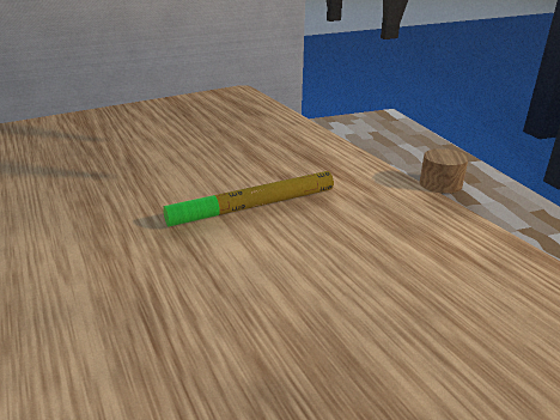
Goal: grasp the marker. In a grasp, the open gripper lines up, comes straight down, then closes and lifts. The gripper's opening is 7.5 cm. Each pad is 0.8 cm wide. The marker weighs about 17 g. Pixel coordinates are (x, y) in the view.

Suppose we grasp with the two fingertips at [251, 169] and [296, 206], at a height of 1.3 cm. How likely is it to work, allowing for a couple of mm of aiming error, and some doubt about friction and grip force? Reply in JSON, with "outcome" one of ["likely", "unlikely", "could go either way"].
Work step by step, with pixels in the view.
Way in: clear.
The fingers overlap it by 0.3 cm from their tips.
They meet a corner or a slope.
That's too steep for friction to hold.
Answer: {"outcome": "unlikely"}
